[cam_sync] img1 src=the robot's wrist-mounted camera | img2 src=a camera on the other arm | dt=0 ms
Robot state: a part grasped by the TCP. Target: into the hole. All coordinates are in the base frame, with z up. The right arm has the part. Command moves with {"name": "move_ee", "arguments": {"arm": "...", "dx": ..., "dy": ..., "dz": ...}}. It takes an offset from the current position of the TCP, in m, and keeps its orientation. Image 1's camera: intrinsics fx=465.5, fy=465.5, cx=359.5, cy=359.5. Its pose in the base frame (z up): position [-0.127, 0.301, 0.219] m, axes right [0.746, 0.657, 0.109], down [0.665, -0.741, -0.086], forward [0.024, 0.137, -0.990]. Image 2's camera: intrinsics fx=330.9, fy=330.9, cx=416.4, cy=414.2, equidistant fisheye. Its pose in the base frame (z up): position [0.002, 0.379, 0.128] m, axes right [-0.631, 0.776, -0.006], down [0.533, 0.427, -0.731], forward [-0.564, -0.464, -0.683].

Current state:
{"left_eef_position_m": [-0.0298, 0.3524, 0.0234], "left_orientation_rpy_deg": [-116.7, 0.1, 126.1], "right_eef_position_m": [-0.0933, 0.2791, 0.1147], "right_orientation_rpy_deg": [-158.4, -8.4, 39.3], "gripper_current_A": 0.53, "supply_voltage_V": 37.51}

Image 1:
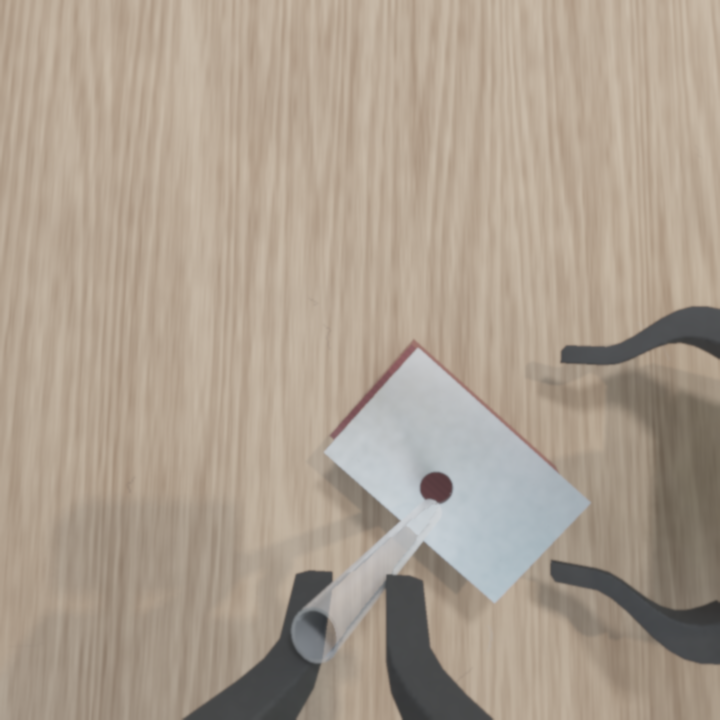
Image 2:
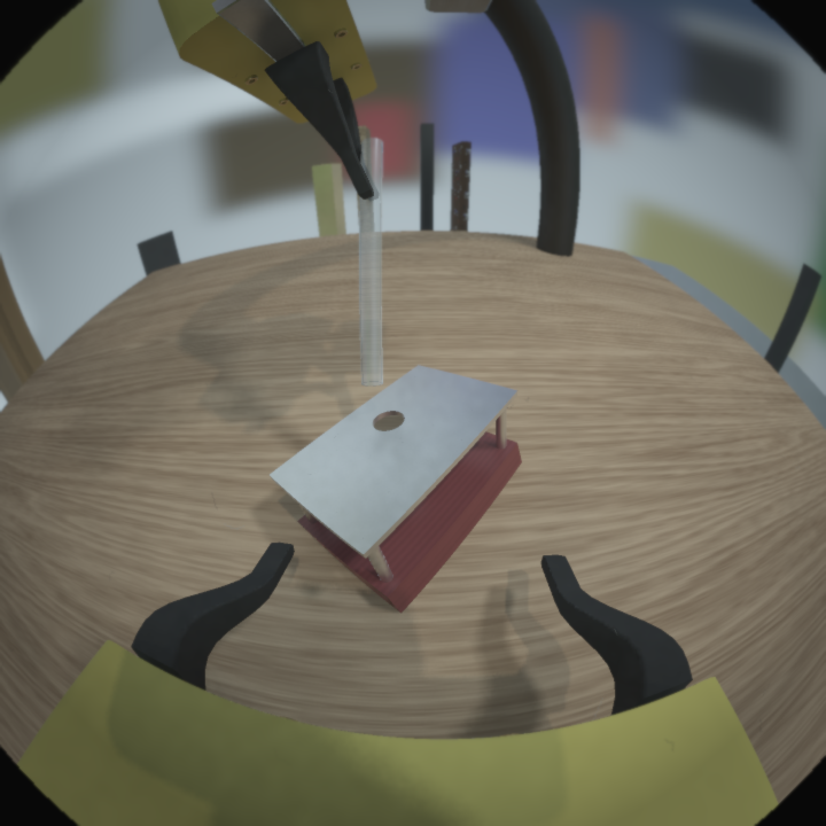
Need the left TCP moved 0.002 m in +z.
{"name": "move_ee", "arguments": {"arm": "left", "dx": 0.0000, "dy": 0.0000, "dz": 0.0020}}
